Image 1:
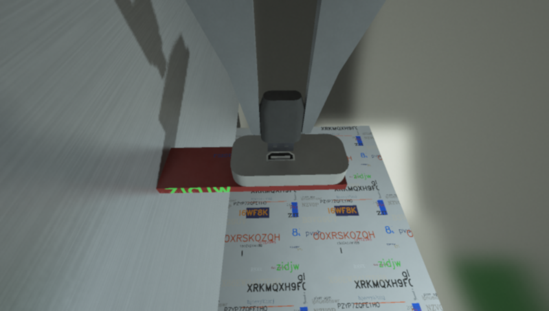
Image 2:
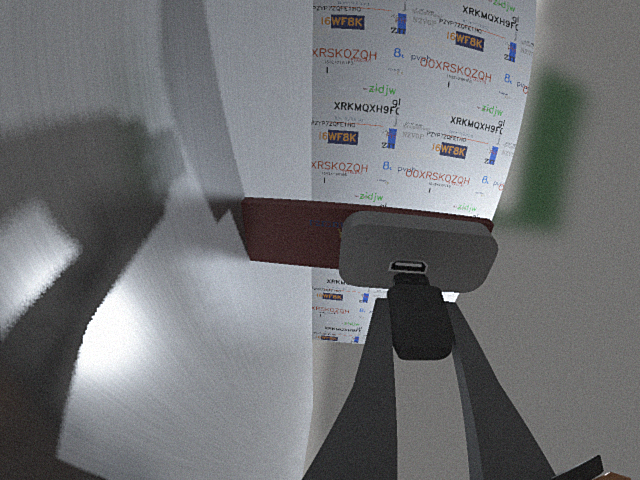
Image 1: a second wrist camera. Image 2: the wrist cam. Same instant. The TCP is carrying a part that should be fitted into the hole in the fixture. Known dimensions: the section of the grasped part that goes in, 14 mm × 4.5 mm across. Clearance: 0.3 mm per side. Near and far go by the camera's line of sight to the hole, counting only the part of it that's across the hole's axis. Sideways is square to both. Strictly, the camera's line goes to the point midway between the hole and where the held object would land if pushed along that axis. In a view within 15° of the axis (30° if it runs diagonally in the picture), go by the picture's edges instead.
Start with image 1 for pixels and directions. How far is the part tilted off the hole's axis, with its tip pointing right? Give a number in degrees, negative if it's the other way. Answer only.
0

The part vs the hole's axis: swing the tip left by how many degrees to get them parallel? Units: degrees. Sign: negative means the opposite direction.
0
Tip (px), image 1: [280, 148]
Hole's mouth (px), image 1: [280, 156]
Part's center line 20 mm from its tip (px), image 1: [281, 121]
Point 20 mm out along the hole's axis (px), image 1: [281, 131]
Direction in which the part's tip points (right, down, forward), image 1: [0.00, 0.64, 0.77]
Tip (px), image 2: [410, 277]
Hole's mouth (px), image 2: [409, 265]
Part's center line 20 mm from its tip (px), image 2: [418, 316]
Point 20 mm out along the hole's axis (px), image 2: [416, 301]
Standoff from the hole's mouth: 6.8 mm
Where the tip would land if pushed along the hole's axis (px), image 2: [408, 266]
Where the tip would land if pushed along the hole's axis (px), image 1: [280, 156]
